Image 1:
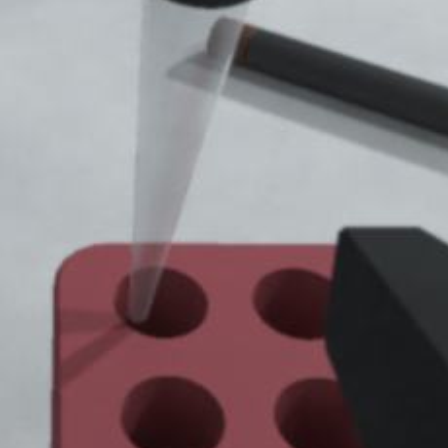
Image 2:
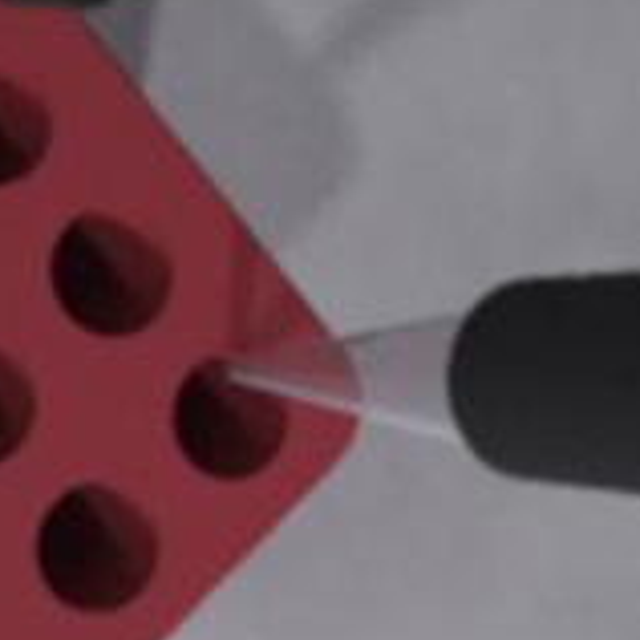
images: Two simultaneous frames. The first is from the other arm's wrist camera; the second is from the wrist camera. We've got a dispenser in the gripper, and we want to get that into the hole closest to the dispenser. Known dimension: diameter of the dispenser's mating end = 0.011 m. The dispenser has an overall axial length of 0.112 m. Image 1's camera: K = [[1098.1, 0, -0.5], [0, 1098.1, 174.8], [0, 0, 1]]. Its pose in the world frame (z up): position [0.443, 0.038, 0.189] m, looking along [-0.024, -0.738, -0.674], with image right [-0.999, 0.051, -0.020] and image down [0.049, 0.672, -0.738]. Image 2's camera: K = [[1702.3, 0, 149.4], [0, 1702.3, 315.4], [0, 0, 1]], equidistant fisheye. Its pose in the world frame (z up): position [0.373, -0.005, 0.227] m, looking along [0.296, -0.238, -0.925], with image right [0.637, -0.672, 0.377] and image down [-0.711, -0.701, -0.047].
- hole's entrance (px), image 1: (160, 301)
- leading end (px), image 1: (137, 315)
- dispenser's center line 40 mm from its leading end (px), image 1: (182, 70)
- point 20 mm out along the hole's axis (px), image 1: (173, 192)
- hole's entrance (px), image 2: (231, 416)
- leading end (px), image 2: (237, 368)
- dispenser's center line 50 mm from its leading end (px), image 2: (513, 378)
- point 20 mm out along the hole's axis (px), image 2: (328, 418)
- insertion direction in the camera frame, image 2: [-0.38, 0.05, 0.92]
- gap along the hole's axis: 0.9 mm
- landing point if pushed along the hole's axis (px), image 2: (233, 368)
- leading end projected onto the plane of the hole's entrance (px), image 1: (136, 320)

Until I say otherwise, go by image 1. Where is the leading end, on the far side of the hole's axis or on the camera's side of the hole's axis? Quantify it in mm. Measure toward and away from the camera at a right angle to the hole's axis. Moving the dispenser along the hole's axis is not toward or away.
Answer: camera's side, 3.8 mm

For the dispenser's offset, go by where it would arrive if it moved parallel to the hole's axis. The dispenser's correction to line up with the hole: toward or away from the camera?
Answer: Away

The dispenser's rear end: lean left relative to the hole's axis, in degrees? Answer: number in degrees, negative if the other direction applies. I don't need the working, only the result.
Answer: -3

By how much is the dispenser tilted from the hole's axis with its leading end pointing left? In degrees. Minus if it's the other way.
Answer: +3

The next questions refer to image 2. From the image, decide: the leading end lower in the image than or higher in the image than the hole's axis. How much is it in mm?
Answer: higher, 4.7 mm

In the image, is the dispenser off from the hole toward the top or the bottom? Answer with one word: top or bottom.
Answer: top

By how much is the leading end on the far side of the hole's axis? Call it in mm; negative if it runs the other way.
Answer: +0.4

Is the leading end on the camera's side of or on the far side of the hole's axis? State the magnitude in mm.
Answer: far side, 0.4 mm
